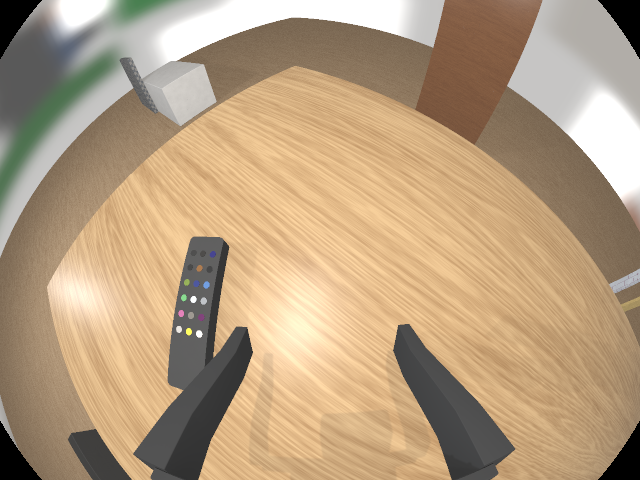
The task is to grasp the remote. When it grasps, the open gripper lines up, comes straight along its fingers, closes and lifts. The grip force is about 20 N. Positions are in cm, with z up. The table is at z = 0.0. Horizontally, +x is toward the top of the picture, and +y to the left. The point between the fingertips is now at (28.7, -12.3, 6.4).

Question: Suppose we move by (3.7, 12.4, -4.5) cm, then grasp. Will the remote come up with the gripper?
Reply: Yes.

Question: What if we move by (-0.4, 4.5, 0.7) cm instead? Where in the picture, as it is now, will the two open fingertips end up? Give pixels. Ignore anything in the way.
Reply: (185, 338) and (326, 349)

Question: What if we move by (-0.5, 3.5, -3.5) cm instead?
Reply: (223, 343) and (338, 347)

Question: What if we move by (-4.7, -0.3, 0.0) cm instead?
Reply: (254, 408) and (401, 405)

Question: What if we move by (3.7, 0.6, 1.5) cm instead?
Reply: (238, 281) and (389, 279)

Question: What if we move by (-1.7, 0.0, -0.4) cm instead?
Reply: (251, 365) and (394, 363)

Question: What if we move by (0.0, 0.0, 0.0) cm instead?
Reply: (249, 340) and (395, 338)

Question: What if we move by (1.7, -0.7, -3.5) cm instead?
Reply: (272, 321) and (389, 318)
